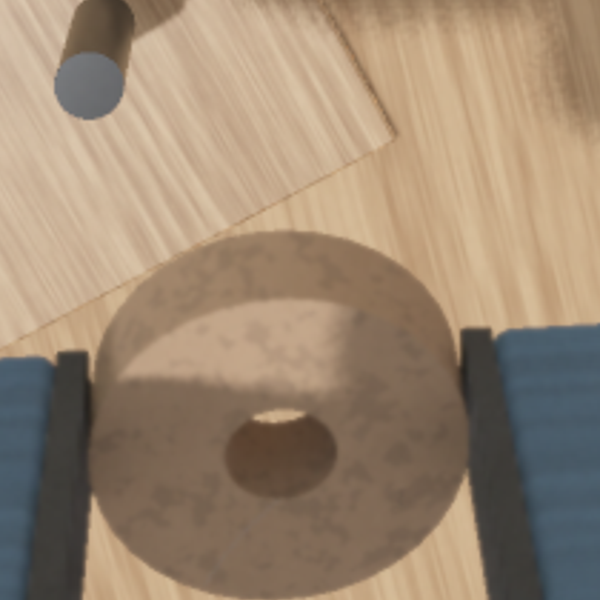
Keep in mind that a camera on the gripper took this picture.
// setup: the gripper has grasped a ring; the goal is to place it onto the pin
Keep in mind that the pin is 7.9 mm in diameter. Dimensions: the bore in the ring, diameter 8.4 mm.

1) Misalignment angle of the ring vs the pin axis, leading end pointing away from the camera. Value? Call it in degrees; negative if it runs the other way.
-16
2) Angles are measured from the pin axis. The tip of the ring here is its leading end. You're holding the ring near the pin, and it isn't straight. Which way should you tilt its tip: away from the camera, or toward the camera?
away
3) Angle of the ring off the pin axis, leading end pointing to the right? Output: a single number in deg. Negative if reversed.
-3
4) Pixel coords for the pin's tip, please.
(89, 86)
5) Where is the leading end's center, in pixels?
(276, 379)
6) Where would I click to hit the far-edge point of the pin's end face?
(86, 119)
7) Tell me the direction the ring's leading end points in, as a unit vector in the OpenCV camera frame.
[-0.13, -0.43, 0.90]
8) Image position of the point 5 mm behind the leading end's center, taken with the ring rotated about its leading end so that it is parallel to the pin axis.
(277, 404)
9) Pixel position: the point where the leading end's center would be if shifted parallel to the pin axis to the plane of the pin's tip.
(262, 82)
